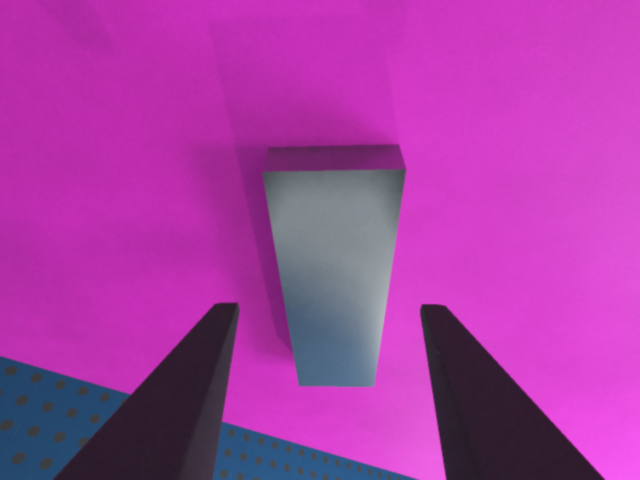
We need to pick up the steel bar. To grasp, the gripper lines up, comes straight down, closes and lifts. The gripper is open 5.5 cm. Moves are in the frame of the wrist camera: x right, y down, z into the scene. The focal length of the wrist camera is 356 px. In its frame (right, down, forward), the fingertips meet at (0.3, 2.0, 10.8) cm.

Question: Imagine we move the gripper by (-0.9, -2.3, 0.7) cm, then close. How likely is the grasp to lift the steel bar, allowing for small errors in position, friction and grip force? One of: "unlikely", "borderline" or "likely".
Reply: borderline
